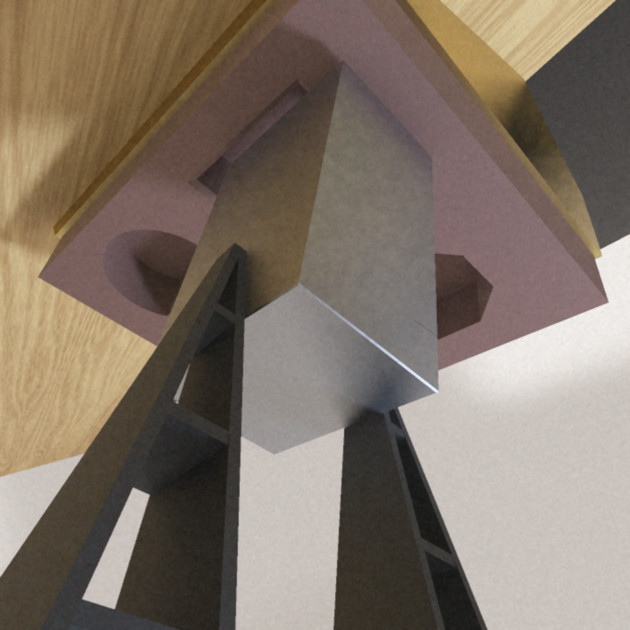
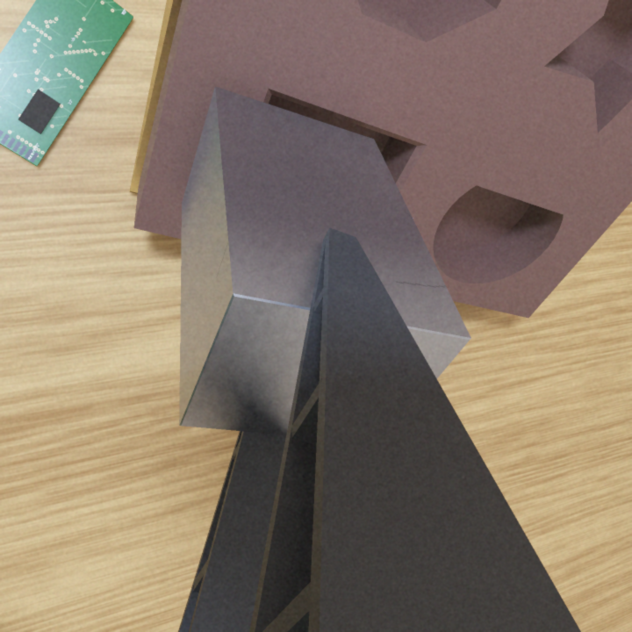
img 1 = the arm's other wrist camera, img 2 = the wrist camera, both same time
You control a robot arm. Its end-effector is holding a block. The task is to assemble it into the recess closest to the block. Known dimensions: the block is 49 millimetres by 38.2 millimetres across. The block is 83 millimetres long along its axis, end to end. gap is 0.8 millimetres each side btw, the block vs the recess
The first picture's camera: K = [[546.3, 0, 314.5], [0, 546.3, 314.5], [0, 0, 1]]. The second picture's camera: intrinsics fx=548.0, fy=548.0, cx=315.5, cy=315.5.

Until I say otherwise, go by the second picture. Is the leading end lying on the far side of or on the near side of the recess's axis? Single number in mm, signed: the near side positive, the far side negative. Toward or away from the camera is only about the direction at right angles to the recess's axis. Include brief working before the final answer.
The second picture: leading end at (276, 171), recess at (323, 180)
The first picture: leading end at (327, 161), recess at (288, 180)
Let g be the gap along the axis, d the offset away from the second picture's camera, and s the offset to the right in the second picture
s ≈ -13.5 mm
In the second picture it looks -7.6 mm out along the axis: 0.53 g + 0.85 d + 0.06 s = -7.6
In the first picture it looks 10.2 mm across the axis (right is positive): -1.0 d + 0.08 s = 10.2
Solving: g = 5.3 mm, d = -11.3 mm
Answer: 11.3
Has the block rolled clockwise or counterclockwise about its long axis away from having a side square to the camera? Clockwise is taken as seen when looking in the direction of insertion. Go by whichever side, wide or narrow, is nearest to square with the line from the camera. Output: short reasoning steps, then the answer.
Across its leading end, its midline runs from (197, 148) to (347, 191)
Square to the camera, that would run from (198, 187) to (354, 154)
So it's rolled about 31° clockwise
Answer: Clockwise
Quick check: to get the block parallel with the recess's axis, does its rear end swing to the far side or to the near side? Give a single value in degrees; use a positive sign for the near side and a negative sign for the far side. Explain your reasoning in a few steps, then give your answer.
Leading end at (276, 171)
50 mm back along its center line: (299, 278)
If it were straight, that would be at (301, 274)
The difference has a component of 3.1 px to the far side
At about 3.14 px/mm, that's 3.1 / 3.14 = 1.0 mm
Its rear end leans asin(1.0 / 50) = 1° that way, so its leading end points to the near side
Answer: 1
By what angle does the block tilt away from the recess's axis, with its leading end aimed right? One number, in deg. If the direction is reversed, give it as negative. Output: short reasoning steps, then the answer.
Leading end at (276, 171)
50 mm back along its center line: (299, 278)
If it were straight, that would be at (301, 274)
The difference has a component of 3.2 px left
At about 4.11 px/mm, that's 3.2 / 4.11 = 0.8 mm
Its rear end leans asin(0.8 / 50) = 1° that way, so its leading end points right
Answer: 1
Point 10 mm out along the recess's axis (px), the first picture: (284, 199)
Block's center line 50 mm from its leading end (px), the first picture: (305, 276)
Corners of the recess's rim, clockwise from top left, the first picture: (194, 182), (298, 87), (387, 177), (280, 250)
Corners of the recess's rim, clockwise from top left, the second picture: (272, 97), (418, 148), (364, 245), (231, 210)
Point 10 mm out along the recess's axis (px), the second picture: (329, 196)
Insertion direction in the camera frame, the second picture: [-0.17, -0.69, 0.71]
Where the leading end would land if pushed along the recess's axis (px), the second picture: (274, 162)
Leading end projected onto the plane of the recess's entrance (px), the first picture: (328, 151)
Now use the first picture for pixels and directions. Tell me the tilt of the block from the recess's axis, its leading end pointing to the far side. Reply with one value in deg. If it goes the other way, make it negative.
1
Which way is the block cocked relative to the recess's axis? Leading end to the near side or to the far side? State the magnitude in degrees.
Far side, 1°
